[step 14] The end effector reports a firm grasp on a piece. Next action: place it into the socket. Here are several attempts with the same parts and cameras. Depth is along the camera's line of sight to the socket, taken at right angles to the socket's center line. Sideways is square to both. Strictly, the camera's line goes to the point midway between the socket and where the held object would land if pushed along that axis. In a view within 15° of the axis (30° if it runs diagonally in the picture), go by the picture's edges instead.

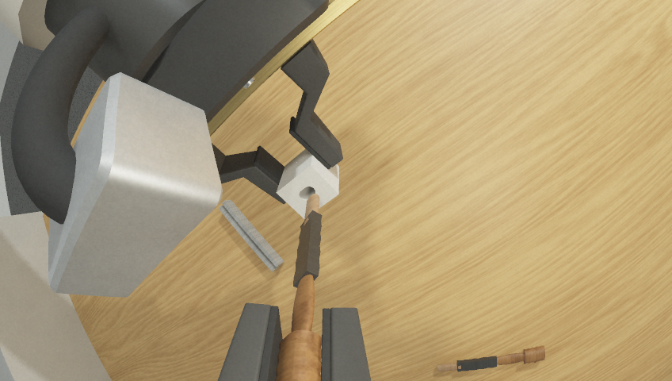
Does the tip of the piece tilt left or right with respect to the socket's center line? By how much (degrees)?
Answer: 1° left
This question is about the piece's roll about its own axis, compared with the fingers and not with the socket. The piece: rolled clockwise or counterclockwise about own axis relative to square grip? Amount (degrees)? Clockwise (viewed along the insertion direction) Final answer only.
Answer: 31° clockwise
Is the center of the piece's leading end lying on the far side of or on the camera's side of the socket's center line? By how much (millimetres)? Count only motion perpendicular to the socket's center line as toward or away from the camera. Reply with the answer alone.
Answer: 2.3 mm to the far side

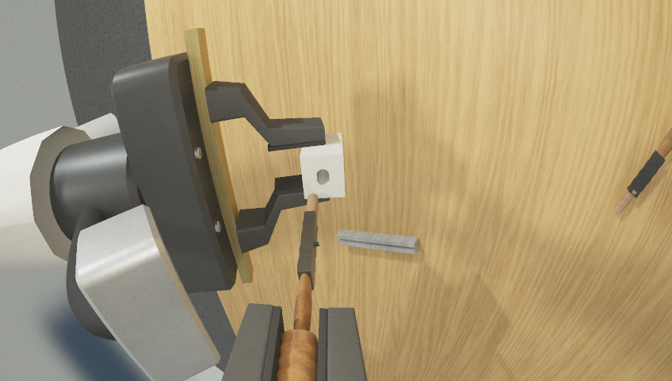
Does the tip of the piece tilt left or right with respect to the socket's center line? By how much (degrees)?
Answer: 0°
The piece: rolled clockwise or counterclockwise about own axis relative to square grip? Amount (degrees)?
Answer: 7° counterclockwise
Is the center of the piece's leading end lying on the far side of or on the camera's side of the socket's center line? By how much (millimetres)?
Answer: 9.1 mm to the far side

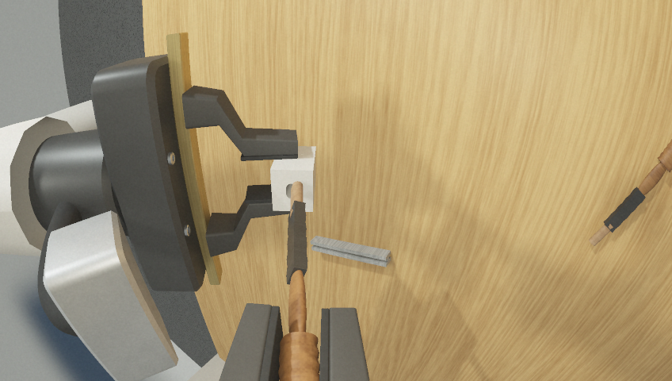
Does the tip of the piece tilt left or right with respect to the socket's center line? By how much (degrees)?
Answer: 6° left
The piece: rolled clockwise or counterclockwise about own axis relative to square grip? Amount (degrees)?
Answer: 18° clockwise
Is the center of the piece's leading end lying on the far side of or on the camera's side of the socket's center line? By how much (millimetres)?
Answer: 2.6 mm to the camera's side

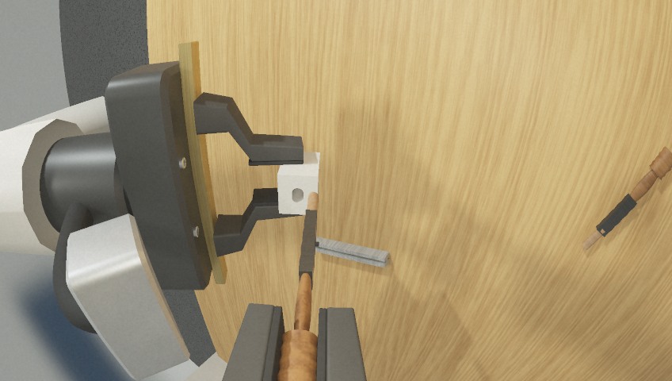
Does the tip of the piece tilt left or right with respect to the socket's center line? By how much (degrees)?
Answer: 0°
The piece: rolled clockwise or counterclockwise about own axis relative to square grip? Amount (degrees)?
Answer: 0°
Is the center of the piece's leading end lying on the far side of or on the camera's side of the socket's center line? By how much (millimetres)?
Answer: 3.1 mm to the camera's side

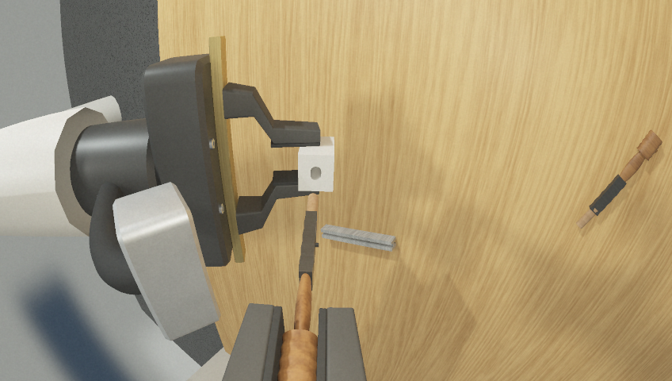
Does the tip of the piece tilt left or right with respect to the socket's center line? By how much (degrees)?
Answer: 0°
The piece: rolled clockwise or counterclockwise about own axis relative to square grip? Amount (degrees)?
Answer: 0°
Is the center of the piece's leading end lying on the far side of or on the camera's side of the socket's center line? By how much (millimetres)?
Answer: 0.0 mm

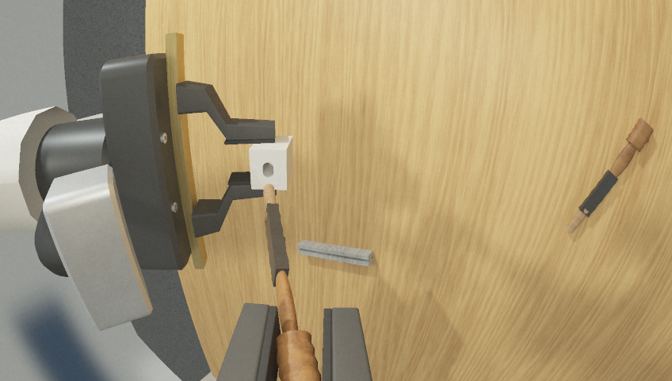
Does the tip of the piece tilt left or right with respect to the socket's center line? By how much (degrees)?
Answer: 16° left
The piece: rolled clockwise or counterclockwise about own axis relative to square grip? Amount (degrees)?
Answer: 11° clockwise

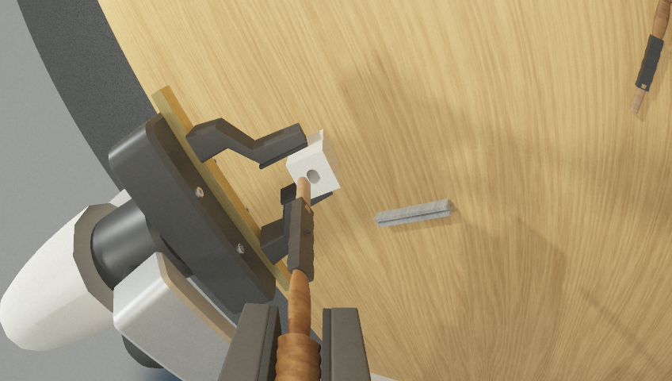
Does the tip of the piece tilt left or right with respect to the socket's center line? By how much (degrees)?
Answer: 3° left
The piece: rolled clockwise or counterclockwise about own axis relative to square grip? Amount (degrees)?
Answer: 30° counterclockwise
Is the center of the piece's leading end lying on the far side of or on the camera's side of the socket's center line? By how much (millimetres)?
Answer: 2.2 mm to the camera's side

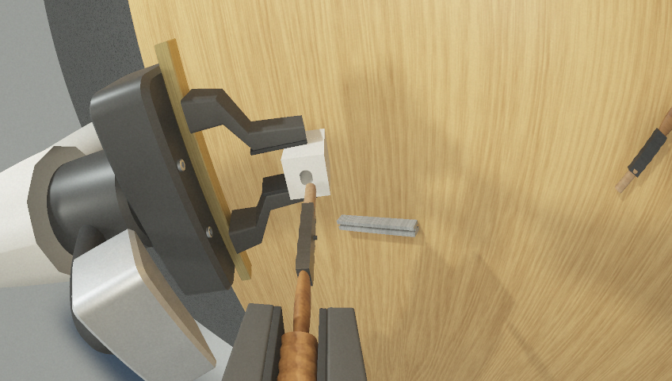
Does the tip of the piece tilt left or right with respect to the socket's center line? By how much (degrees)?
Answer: 0°
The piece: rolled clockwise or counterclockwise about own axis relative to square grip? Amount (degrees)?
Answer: 7° counterclockwise
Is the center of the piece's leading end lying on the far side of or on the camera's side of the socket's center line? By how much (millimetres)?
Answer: 3.5 mm to the far side
